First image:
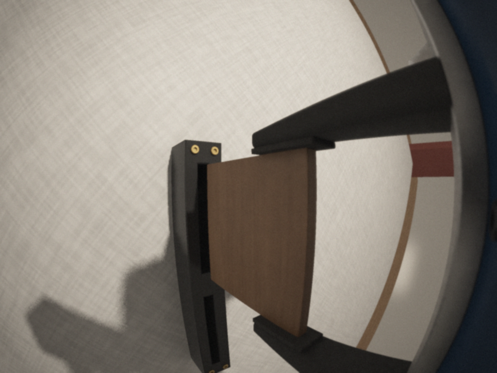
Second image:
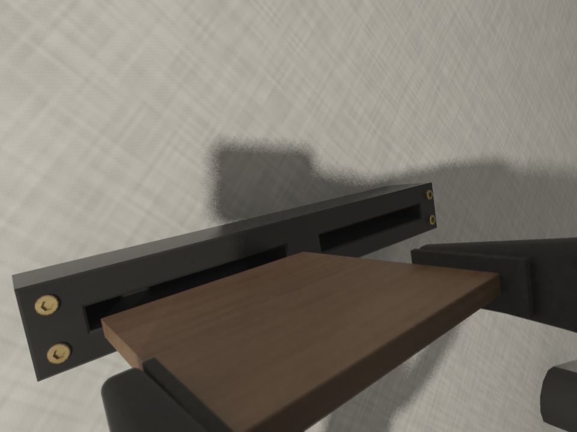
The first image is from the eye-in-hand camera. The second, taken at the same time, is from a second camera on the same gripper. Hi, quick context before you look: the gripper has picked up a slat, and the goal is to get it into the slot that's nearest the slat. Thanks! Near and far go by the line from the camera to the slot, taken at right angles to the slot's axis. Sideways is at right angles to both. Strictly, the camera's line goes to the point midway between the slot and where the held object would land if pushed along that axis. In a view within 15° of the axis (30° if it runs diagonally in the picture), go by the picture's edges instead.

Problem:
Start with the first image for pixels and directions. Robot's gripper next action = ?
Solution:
It's lined up and straight, so guide it straight in.
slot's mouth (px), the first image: x=204, y=220
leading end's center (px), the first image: x=211, y=224
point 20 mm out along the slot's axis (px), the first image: x=221, y=226
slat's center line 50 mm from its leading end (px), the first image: x=279, y=246
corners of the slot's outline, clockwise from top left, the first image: x=198, y=163, x=208, y=164, x=212, y=272, x=202, y=274
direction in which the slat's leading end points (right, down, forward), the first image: [-0.60, -0.01, 0.80]
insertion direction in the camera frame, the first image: [-0.60, 0.00, 0.80]
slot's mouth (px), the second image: x=203, y=281
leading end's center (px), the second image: x=220, y=287
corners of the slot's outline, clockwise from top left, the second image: x=85, y=307, x=285, y=245, x=288, y=263, x=90, y=331
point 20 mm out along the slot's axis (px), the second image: x=235, y=292
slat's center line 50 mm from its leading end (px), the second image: x=345, y=326
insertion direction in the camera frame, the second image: [-0.60, 0.00, 0.80]
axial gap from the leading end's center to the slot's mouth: 10.2 mm
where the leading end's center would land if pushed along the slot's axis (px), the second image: x=205, y=282
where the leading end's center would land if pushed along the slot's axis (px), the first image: x=203, y=221
